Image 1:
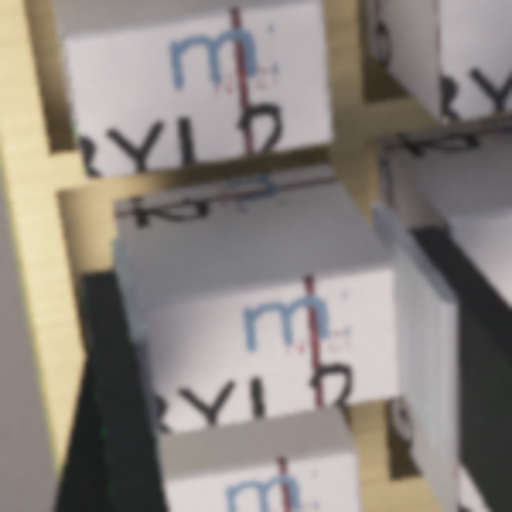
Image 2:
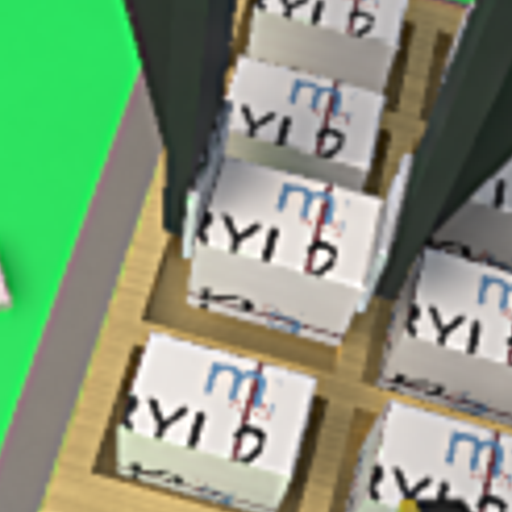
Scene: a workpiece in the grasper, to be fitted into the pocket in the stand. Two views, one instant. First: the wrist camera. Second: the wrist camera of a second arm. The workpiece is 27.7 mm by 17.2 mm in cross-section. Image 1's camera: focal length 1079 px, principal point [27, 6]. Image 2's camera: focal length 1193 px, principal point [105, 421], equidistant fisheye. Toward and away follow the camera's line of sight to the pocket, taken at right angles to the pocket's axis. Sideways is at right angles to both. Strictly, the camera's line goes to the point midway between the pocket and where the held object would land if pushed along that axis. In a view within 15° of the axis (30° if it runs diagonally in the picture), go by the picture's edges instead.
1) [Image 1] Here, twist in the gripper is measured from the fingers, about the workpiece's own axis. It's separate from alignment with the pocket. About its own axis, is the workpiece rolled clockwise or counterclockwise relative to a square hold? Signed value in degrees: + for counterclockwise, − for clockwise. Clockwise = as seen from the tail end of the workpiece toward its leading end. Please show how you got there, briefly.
Across its leading end, its midline runs from [123, 255] to [327, 222]
Square in the fingers, that would run from [123, 252] to [327, 225]
So it's rolled about 2° counterclockwise
=> 2
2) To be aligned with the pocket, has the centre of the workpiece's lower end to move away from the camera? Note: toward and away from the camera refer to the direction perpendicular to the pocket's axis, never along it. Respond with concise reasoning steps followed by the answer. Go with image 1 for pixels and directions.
Image 1: leading end at [225, 239], pocket at [202, 252]
Image 2: leading end at [274, 284], pocket at [254, 287]
Let g be the gap along the axis, d the offset away from image 1's camera, and s the offset to the right in image 1
s ≈ 3.4 mm
In image 1 it looks -0.6 mm out along the axis: 0.54 g + 0.84 d - 0.02 s = -0.6
In image 2 it looks 1.4 mm out along the axis: 0.47 g - 0.87 d + 0.17 s = 1.4
Solving: g = 0.3 mm, d = -0.8 mm
=> Yes
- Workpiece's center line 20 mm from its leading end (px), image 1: [264, 332]
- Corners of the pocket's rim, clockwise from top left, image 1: [54, 189], [329, 144], [342, 311], [81, 353]
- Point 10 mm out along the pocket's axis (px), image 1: [218, 295]
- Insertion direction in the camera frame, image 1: [-0.04, -0.30, 0.95]
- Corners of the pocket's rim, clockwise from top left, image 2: [178, 205], [363, 256], [334, 375], [140, 320]
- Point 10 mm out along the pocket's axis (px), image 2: [261, 260]
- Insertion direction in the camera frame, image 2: [0.00, 0.35, 0.94]
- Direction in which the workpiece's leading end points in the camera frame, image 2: [0.00, 0.34, 0.94]
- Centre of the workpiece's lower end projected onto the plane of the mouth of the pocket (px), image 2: [274, 285]
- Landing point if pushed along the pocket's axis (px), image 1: [224, 237]
